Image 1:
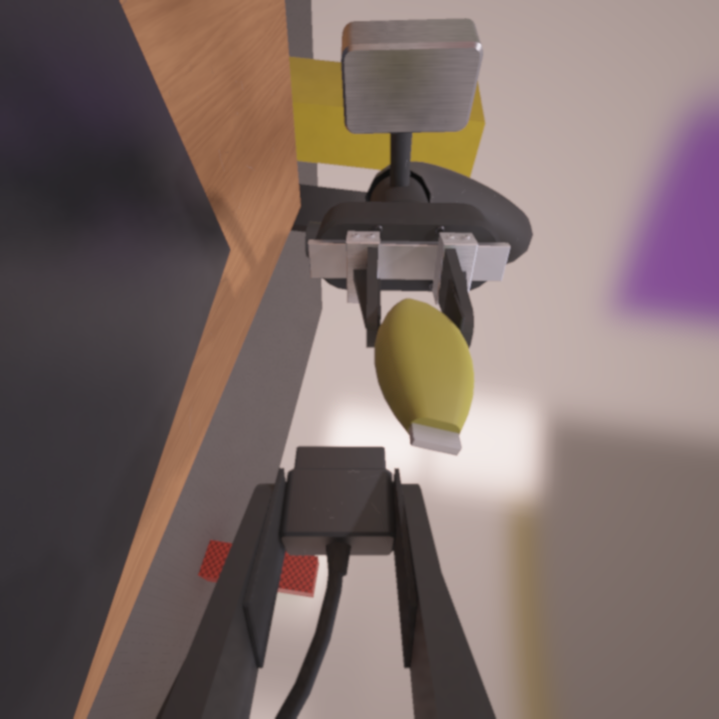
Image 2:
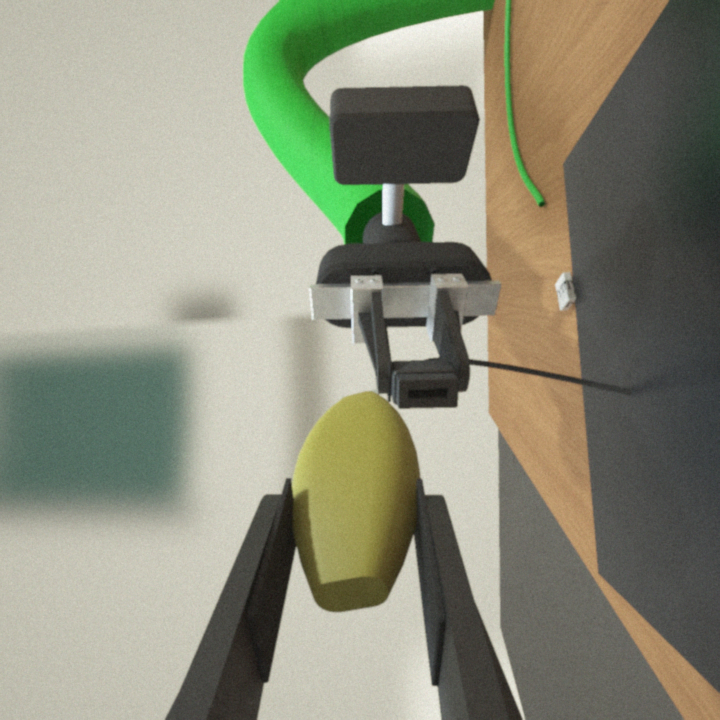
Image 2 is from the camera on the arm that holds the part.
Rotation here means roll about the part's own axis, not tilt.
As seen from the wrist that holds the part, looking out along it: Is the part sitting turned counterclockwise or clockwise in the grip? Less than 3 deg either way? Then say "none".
counterclockwise
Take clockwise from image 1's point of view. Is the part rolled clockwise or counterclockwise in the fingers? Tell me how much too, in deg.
16 deg clockwise
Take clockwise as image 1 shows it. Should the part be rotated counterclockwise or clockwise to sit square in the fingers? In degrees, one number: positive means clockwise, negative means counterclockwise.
-16
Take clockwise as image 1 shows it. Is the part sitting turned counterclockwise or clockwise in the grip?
clockwise
